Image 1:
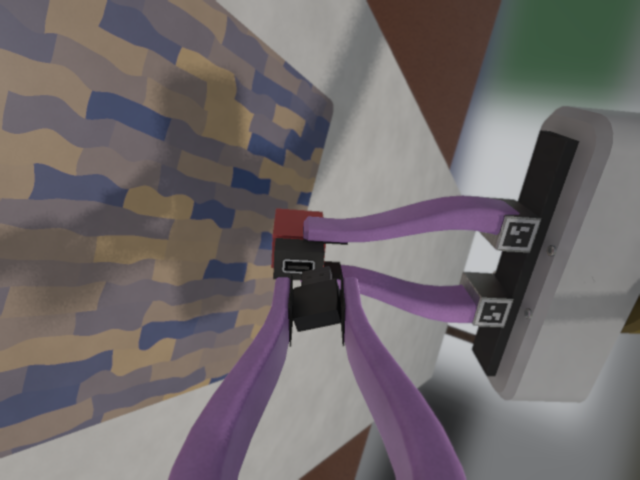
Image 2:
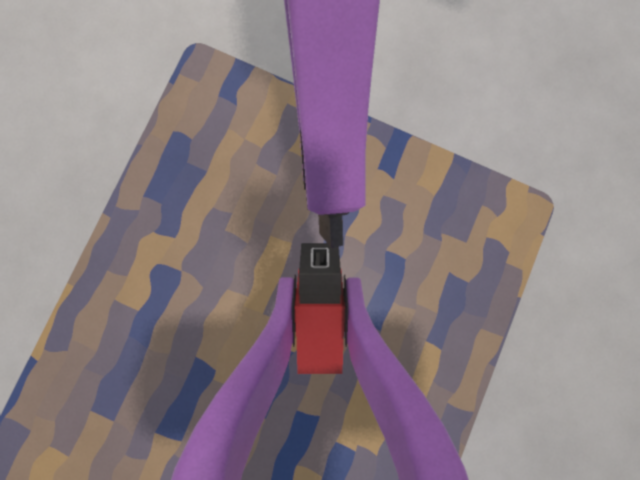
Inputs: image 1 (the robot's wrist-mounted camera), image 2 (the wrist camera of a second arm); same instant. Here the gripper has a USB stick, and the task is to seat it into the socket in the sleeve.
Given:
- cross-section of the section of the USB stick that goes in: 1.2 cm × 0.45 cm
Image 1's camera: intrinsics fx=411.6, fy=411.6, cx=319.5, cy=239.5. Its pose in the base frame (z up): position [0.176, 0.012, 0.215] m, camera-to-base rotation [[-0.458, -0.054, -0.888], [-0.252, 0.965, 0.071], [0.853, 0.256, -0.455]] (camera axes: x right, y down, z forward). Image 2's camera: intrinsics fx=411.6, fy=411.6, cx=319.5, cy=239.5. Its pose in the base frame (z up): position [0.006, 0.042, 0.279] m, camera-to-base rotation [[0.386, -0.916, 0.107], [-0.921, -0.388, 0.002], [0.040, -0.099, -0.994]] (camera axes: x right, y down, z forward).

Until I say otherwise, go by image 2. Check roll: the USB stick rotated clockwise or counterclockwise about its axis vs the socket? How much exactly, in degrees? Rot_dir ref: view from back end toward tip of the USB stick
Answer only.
counterclockwise, 20°

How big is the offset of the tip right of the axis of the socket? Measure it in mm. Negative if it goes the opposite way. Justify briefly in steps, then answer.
Tip at (331, 240), socket at (319, 257)
Gap along the axis ≈ 11.3 mm
Pushed straight in, it lands at (330, 267)
Its miss has a component of 10.7 px right
Scale that way ≈ 2.75 px/mm
Offset = 10.7 / 2.75 = 3.9 mm
So: 3.9

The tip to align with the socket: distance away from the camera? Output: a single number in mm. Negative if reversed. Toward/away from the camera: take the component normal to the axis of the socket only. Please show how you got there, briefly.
Image 2: tip at (331, 240), socket at (319, 257)
Image 1: tip at (316, 272), socket at (298, 266)
Let g be the gap along the axis, d the offset away from image 2's camera, and s the offset to the right in image 2
s ≈ 3.9 mm
In image 2 it looks 5.9 mm out along the axis: 0.86 g + 0.51 d - 0.01 s = 5.9
In image 1 it looks 7.6 mm across the axis (right is positive): -1.0 d + 0.09 s = 7.6
Solving: g = 11.2 mm, d = -7.2 mm
So: 7.2

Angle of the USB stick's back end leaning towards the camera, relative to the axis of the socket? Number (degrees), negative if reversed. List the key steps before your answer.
If it were straight, the USB stick would be seen about 61° from end-on
It's seen about 63° from end-on
Its back end leans 63 - 61 = 2° farther from the camera, so its tip points closer to the camera
So: -2

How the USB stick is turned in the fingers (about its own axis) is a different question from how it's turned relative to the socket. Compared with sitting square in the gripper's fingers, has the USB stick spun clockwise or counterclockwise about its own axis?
counterclockwise

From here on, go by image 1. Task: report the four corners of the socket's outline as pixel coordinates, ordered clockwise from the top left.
(284, 260), (313, 262), (312, 272), (284, 271)

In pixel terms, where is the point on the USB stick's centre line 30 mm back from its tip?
(316, 318)

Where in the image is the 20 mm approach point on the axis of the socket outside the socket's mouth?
(298, 291)

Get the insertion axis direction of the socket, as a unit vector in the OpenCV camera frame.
[-0.05, -0.43, 0.90]

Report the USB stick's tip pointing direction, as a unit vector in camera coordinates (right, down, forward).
[-0.01, -0.48, 0.88]

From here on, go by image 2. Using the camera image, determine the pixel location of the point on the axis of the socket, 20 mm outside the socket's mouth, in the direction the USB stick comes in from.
(319, 208)

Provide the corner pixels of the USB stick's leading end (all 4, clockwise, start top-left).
(319, 234), (330, 232), (343, 246), (331, 248)

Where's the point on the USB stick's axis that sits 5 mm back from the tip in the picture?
(330, 226)

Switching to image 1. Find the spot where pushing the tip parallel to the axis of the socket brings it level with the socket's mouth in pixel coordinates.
(315, 260)

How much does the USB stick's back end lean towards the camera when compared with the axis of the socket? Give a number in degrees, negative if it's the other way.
-3

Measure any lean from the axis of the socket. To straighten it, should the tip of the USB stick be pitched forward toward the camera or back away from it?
The tip should be pitched back away from the camera.
